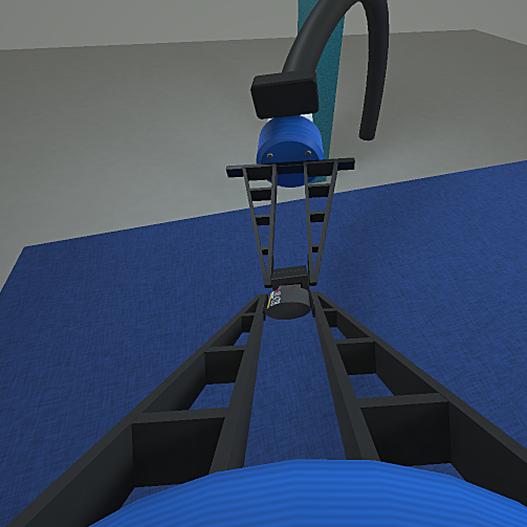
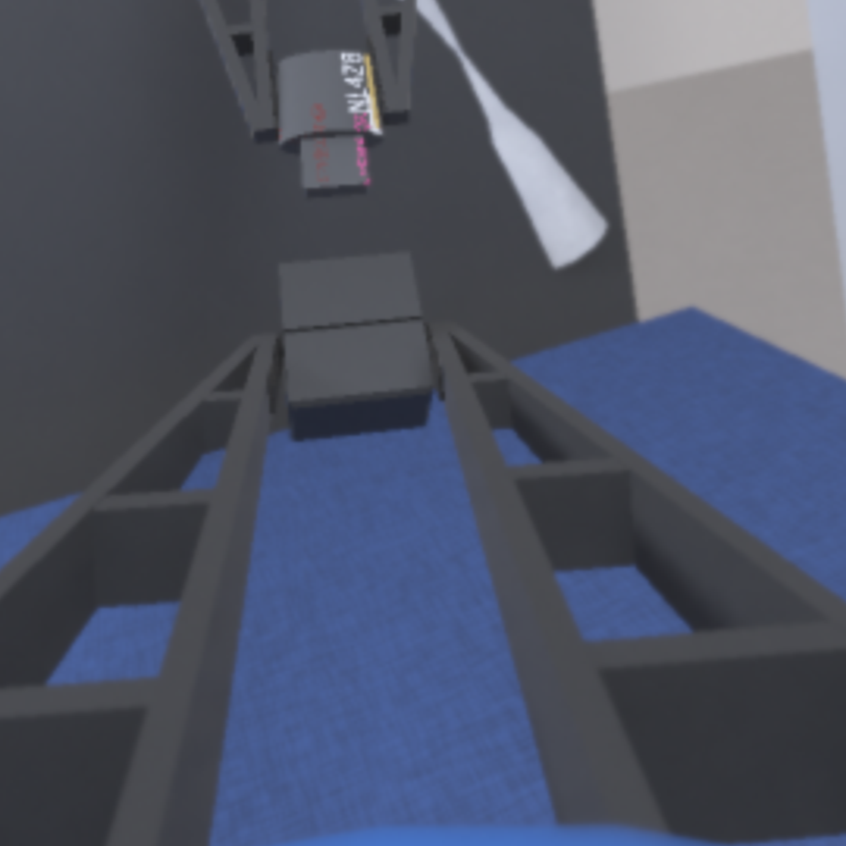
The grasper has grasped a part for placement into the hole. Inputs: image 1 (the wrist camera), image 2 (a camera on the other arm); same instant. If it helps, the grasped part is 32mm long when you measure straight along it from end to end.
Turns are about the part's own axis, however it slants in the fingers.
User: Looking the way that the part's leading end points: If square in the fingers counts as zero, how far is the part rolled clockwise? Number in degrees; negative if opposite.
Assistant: -2.3
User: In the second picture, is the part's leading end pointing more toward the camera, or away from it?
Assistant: toward
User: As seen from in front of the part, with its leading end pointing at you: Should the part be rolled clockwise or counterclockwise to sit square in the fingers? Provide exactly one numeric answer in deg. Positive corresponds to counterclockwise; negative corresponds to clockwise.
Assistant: 2.3
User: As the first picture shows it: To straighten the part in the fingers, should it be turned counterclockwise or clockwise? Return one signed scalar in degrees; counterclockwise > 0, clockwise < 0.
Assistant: -2.3
